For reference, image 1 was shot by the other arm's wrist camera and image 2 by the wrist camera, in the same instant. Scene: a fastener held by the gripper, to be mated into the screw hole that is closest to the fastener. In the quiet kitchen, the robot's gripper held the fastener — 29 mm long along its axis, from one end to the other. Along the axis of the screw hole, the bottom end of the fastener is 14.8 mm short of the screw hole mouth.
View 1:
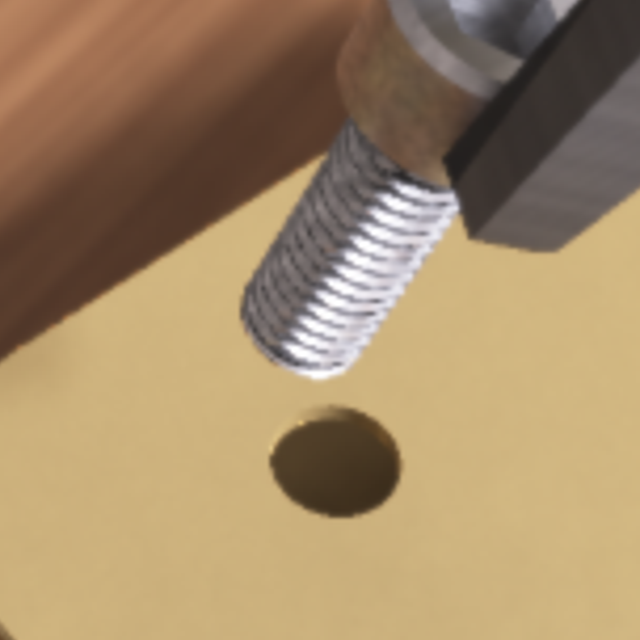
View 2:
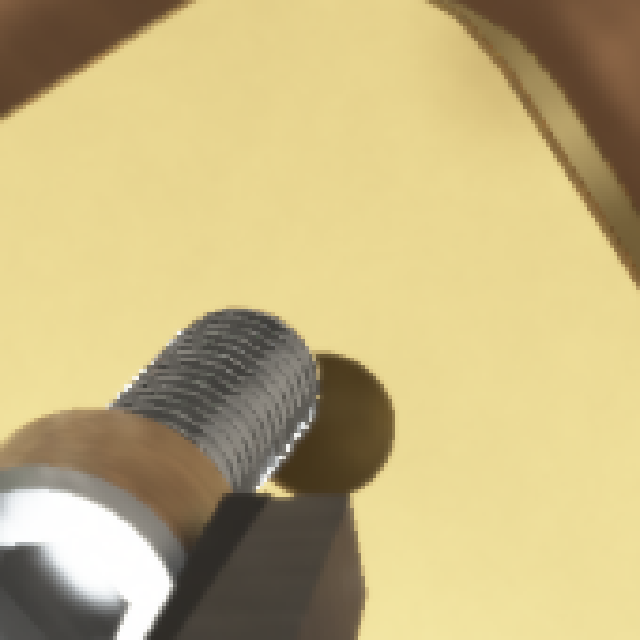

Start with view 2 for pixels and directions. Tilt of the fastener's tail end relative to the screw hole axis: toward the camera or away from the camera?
away
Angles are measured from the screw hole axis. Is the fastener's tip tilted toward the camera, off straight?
Yes.
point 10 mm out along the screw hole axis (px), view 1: (348, 372)
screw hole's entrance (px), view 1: (335, 460)
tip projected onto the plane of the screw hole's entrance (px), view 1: (282, 460)
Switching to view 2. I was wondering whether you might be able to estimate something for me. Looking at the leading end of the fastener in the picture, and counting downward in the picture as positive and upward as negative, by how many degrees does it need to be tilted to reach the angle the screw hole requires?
+18°
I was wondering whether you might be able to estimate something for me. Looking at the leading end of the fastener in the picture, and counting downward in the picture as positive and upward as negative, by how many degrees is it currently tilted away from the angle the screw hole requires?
-18°
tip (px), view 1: (298, 326)
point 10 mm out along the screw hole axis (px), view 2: (268, 436)
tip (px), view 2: (246, 375)
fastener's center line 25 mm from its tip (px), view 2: (75, 575)
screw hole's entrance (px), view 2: (320, 426)
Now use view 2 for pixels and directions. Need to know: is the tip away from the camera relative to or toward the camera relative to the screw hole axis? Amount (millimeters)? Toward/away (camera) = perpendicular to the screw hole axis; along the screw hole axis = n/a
toward, 0.8 mm
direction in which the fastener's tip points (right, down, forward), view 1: [-0.28, 0.66, 0.69]
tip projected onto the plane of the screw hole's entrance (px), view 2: (326, 366)
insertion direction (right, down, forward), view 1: [0.03, 0.68, 0.74]
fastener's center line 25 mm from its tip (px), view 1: (475, 54)
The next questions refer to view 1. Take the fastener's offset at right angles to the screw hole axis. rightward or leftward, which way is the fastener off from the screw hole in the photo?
leftward
